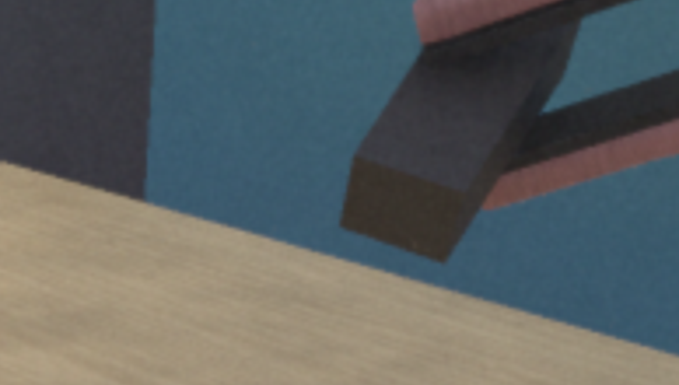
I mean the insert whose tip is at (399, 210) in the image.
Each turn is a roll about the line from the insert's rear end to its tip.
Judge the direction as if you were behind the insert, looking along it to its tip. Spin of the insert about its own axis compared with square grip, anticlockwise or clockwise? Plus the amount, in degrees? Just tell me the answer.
Anticlockwise, 22 deg

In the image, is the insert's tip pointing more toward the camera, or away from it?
Toward

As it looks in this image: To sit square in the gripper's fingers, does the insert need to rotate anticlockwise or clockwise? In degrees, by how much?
Anticlockwise, 22 deg

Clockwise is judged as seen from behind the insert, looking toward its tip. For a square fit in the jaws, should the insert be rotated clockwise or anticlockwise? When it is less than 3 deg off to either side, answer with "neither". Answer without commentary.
Clockwise

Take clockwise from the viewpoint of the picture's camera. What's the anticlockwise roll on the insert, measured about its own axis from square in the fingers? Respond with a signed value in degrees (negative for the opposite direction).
-22
